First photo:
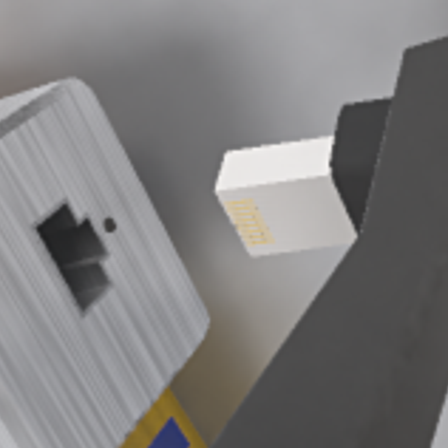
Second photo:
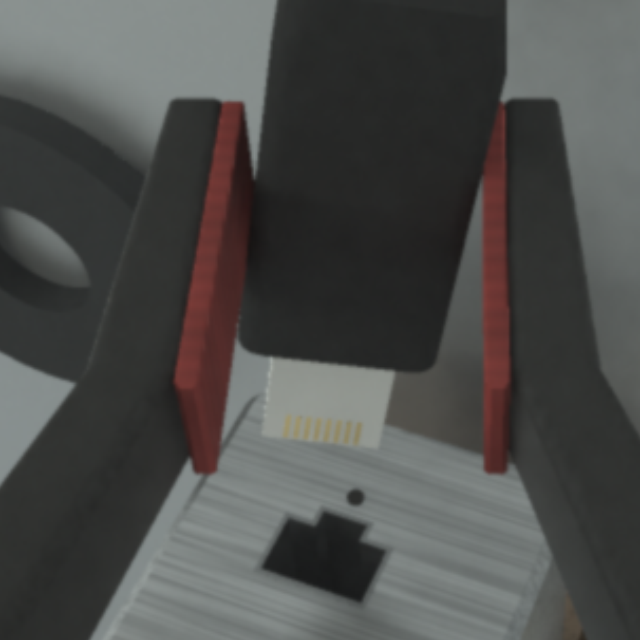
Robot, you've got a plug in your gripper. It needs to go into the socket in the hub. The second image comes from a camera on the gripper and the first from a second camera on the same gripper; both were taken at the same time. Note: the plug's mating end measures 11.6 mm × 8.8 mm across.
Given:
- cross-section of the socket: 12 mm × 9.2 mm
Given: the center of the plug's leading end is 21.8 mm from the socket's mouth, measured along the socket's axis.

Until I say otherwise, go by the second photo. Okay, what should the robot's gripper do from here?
Tilt the plug's back end 10° left, pivoting on its tip. Turn it 21° clockwise, as seen from its back end. Shift the plug 1.5 mm left and 2.4 mm towards the camera. Then slide it straight in.
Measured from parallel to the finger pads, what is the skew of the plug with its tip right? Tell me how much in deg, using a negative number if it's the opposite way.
-10
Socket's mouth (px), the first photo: (73, 257)
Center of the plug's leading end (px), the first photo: (237, 205)
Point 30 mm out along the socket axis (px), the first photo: (288, 198)
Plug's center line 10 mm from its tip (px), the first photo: (317, 193)
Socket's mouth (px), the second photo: (324, 559)
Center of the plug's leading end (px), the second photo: (322, 417)
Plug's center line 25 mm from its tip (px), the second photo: (352, 245)
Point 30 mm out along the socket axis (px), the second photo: (303, 387)
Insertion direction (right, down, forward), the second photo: [0.00, 0.72, 0.69]
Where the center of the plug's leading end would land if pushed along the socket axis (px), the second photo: (335, 538)
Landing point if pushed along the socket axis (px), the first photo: (86, 246)
